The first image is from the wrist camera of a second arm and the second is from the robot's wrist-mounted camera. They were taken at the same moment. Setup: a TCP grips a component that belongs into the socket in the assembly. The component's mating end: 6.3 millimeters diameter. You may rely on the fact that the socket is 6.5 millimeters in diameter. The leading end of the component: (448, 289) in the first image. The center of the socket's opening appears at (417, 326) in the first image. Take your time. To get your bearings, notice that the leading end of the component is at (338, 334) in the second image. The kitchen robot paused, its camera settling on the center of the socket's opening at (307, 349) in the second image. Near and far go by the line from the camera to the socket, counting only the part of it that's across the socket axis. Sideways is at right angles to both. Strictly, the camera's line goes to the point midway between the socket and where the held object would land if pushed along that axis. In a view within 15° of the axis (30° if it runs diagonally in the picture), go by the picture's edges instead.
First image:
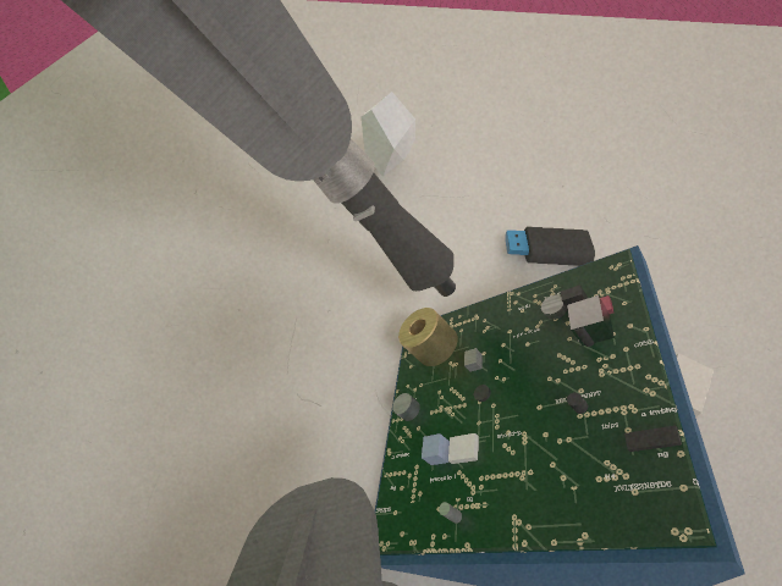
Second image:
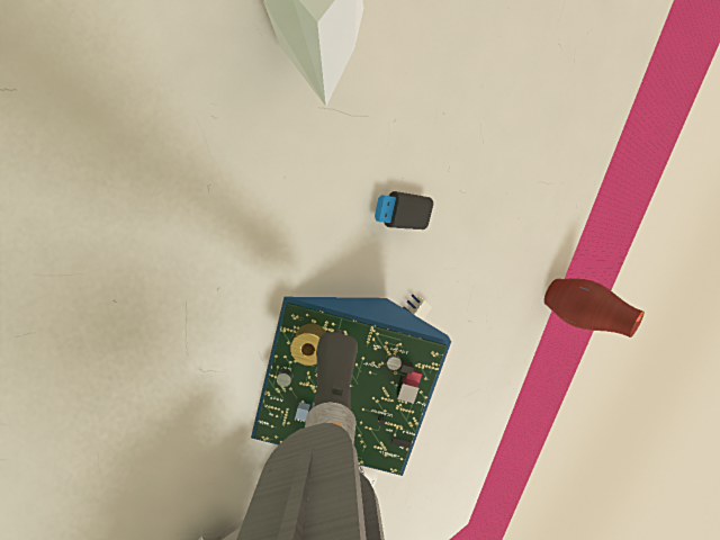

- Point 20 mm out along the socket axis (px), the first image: (380, 291)
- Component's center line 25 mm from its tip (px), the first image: (408, 245)
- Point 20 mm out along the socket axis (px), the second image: (299, 371)
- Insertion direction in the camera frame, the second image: [0.02, -0.22, 0.98]
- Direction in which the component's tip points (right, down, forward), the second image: [-0.02, -0.33, 0.94]
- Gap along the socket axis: 0.5 mm
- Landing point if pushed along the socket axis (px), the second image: (338, 334)
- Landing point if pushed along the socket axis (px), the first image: (449, 290)
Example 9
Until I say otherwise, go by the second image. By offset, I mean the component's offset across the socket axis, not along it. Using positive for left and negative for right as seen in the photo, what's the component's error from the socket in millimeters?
-11.6 mm
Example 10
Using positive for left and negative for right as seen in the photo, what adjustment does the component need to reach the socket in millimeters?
+11.6 mm
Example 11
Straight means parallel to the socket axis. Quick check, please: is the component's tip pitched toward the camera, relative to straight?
Yes
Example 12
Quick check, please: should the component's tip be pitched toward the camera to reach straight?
No
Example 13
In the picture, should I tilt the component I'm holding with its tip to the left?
No
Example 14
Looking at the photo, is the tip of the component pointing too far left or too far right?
It's pointing too far left.
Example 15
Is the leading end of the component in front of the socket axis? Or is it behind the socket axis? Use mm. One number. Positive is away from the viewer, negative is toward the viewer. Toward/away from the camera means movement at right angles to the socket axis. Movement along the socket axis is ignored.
-11.9
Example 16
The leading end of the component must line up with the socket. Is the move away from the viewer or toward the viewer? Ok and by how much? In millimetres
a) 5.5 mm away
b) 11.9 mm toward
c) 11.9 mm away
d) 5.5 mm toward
c
